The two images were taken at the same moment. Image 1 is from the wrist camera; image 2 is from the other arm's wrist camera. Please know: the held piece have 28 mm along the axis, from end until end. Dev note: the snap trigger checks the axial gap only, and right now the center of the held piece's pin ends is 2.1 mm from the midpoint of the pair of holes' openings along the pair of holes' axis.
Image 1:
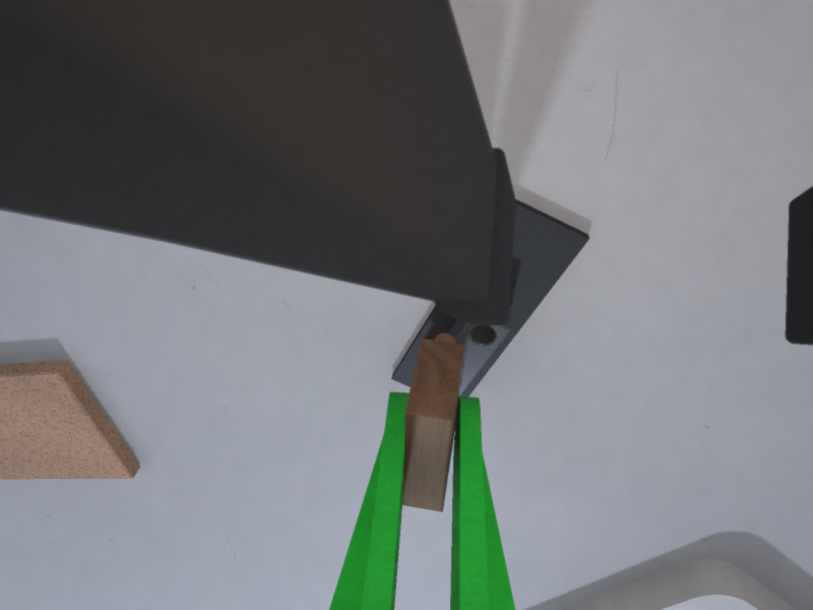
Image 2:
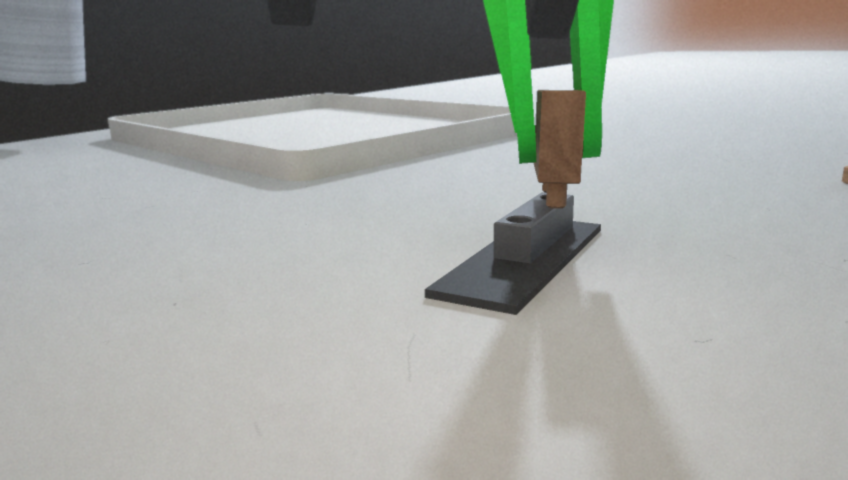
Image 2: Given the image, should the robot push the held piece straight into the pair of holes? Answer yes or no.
No. Tilt the held piece's tail end 5 degrees nearer to the camera, pivoting on its leading end. Turn it 22 degrees clockwise, as seen from its tail end. Move the held piece 4.3 mm to the left and 0.8 mm nearer to the camera. Then guide it straight in.
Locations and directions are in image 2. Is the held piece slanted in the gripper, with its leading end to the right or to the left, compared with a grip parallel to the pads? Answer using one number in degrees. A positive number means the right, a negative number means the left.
-6
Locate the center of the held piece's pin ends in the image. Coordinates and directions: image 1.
(442, 372)
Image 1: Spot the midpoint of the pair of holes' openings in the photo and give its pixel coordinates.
(460, 366)
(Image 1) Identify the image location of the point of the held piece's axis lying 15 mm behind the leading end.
(434, 418)
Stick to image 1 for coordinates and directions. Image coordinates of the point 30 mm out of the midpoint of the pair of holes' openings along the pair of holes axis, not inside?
(449, 459)
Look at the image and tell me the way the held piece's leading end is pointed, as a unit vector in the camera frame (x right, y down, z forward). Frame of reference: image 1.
[0.18, -0.66, 0.73]
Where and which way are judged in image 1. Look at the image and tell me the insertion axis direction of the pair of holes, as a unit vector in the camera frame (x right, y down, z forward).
[0.15, -0.60, 0.79]
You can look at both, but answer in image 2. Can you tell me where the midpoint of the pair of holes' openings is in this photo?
(536, 207)
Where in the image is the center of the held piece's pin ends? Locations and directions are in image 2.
(553, 199)
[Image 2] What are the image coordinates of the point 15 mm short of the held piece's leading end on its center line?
(556, 142)
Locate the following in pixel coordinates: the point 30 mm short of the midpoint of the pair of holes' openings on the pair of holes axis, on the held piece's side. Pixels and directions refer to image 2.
(538, 93)
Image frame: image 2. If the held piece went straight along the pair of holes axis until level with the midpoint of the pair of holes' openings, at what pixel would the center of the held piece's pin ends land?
(553, 206)
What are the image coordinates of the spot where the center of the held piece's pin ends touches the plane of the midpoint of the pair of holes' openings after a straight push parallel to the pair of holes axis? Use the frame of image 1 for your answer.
(443, 366)
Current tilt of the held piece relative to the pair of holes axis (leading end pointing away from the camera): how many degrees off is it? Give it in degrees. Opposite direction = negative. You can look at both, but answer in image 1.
-5
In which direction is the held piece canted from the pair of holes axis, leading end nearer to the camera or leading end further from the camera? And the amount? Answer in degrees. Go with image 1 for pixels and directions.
5 degrees nearer
